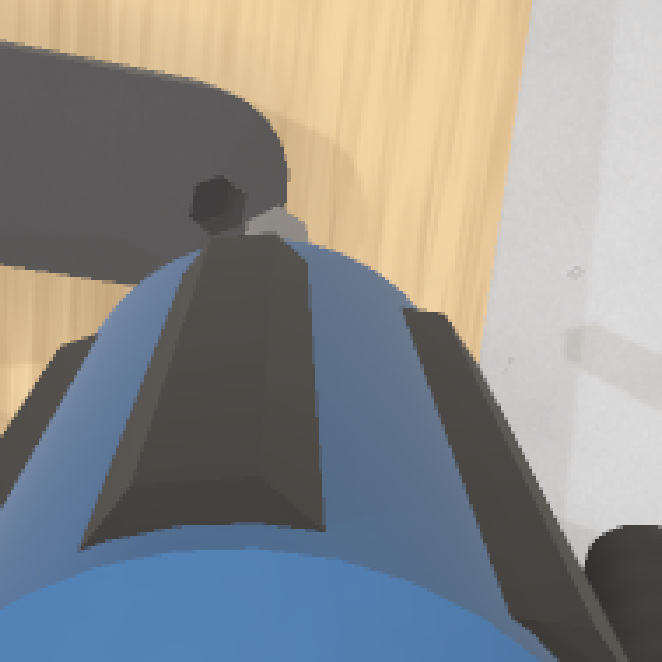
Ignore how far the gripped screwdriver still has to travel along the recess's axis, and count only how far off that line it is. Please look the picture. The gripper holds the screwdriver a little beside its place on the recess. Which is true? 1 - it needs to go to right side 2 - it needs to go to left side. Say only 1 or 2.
1
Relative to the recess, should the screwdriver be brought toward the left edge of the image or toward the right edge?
It should be brought toward the right edge.
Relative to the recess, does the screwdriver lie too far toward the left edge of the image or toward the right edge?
It lies too far toward the left edge.
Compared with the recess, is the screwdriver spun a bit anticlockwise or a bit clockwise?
anticlockwise
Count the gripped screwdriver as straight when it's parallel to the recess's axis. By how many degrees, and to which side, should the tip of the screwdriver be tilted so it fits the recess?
16° to the left
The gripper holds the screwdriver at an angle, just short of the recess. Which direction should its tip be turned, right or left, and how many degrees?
Left, 16 degrees
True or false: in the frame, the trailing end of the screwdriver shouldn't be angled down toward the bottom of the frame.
False
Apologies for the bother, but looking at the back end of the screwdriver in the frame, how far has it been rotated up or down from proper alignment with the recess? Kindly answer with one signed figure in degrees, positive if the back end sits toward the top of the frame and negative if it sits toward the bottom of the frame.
+4°
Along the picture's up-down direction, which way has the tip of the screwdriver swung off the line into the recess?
Downward
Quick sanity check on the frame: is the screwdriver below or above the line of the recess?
Above
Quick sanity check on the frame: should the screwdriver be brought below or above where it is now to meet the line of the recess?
Below
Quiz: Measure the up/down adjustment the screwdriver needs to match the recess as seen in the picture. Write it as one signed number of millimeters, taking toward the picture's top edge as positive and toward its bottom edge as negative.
-2.4 mm
